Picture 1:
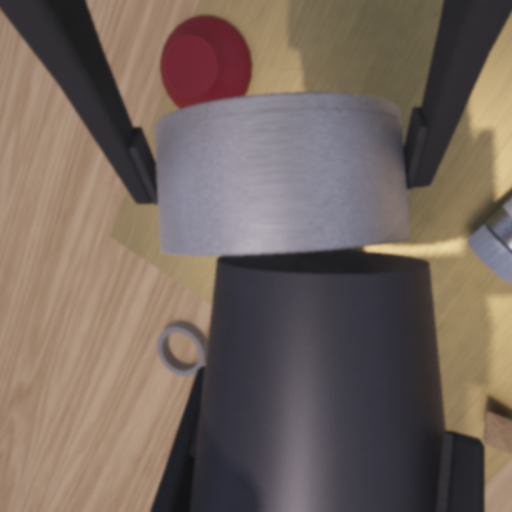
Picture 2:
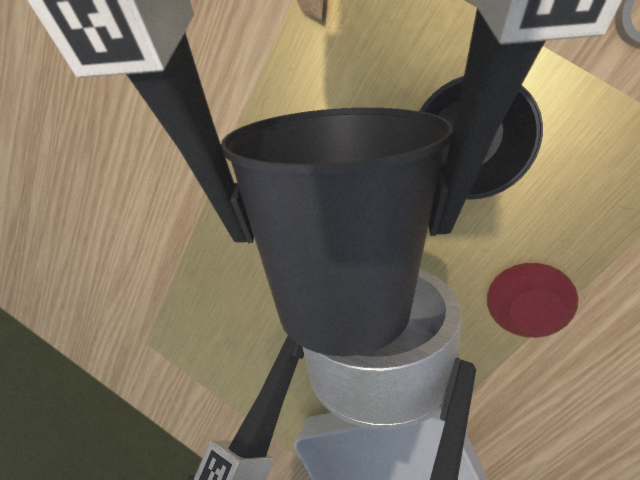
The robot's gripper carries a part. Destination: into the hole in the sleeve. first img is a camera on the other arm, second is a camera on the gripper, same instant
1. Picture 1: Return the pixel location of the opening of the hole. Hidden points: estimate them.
(283, 243)
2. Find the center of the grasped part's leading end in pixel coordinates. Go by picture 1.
(320, 258)
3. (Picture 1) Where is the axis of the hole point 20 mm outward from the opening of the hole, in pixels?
(288, 320)
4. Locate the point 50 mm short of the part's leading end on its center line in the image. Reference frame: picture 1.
(319, 468)
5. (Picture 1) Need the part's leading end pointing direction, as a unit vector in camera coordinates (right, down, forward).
[0.01, -1.00, 0.01]
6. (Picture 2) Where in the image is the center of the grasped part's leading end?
(343, 306)
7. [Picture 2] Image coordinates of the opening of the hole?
(375, 305)
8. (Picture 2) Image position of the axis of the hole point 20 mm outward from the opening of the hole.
(371, 262)
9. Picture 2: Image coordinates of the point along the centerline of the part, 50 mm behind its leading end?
(337, 183)
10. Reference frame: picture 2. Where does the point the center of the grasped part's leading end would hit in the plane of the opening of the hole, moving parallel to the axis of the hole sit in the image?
(344, 313)
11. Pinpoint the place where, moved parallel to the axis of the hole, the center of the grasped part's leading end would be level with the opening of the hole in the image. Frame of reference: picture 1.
(319, 243)
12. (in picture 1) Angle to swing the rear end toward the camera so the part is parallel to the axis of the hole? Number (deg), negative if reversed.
+1.1
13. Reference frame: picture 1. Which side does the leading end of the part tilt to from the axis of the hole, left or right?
Right
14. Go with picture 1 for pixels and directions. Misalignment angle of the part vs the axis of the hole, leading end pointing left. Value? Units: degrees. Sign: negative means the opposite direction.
-3.9
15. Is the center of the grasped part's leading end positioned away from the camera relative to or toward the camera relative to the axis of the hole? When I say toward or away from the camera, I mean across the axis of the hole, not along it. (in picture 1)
Toward
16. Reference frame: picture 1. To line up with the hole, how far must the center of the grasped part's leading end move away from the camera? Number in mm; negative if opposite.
+8.8
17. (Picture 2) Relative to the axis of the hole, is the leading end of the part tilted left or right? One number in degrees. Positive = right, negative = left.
-3.9
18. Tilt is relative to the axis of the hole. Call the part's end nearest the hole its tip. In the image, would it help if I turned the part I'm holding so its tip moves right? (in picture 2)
Yes
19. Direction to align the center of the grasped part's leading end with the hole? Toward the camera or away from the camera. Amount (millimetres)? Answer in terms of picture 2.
Away, 2.9 mm
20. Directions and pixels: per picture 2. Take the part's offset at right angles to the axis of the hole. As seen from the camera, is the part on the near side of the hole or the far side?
near
